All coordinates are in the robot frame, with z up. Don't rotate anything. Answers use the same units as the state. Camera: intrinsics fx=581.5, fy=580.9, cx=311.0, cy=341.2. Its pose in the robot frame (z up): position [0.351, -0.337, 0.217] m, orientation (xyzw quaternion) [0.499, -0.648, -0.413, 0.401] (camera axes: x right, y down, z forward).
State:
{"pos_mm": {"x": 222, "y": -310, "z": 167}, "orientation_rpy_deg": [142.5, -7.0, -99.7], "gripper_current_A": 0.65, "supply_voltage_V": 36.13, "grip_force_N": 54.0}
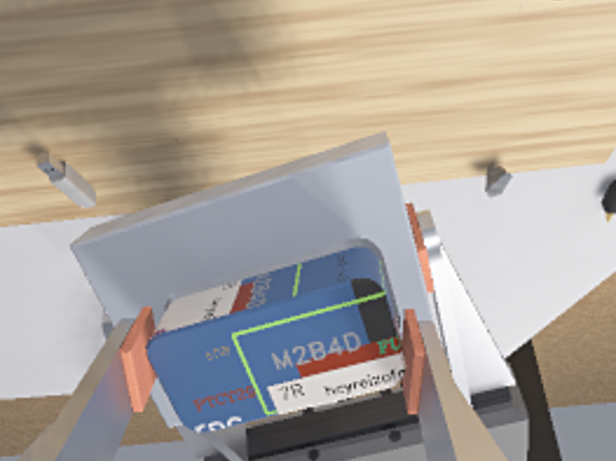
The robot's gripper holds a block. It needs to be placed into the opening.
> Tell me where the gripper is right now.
{"x": 222, "y": -310, "z": 167}
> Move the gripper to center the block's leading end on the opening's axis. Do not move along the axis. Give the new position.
{"x": 222, "y": -310, "z": 167}
